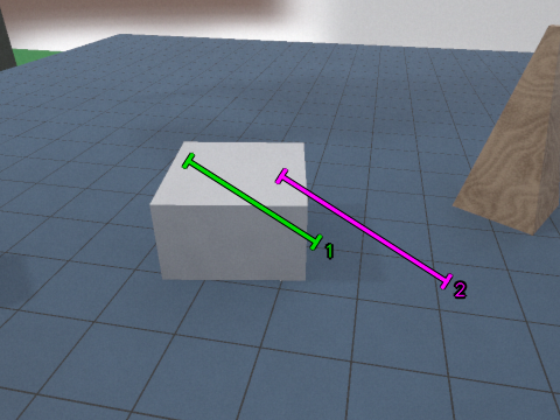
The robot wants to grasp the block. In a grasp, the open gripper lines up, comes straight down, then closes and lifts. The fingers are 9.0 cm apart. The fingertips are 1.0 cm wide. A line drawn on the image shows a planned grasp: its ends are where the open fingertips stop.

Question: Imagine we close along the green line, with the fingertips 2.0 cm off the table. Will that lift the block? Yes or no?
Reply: Yes
